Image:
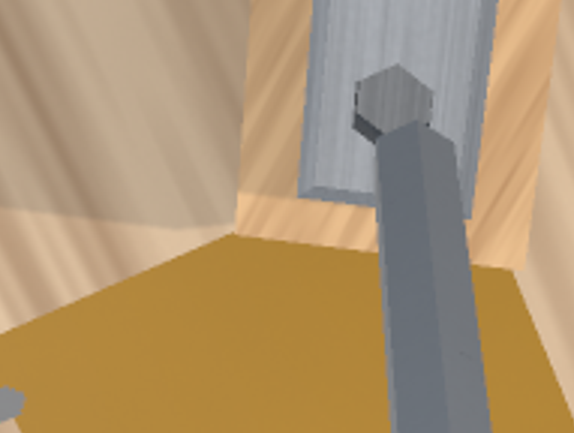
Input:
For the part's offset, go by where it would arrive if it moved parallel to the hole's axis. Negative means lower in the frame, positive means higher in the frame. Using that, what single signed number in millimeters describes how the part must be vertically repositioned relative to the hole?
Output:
+1.3 mm
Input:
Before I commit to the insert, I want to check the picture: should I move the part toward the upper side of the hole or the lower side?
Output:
Move it toward the upper side in the picture.
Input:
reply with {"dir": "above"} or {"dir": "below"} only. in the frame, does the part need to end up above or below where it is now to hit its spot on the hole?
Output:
{"dir": "above"}
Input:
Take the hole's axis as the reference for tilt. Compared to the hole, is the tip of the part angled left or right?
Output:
Left.
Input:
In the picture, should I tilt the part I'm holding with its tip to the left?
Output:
No
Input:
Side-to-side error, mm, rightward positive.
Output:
2.4 mm
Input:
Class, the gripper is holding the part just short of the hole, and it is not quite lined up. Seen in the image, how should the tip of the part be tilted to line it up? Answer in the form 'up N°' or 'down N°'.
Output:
down 19°
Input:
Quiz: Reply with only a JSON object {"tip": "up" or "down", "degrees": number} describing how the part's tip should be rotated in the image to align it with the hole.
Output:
{"tip": "down", "degrees": 19}
